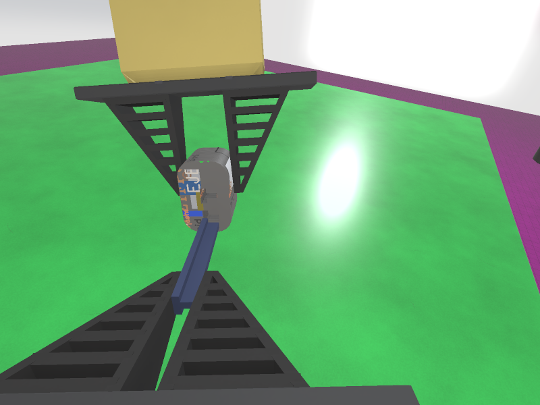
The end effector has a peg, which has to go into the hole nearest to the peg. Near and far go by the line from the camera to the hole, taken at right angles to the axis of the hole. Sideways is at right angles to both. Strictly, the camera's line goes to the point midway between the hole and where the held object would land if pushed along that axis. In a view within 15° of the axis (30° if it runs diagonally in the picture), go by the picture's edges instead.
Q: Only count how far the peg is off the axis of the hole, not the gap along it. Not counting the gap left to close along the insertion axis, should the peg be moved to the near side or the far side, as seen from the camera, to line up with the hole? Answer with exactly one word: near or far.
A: far

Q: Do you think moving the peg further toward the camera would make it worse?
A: Yes

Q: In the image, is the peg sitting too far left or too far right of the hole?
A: Right

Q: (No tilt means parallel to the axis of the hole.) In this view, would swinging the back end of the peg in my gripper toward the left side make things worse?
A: No

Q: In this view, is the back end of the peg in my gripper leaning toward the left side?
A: No
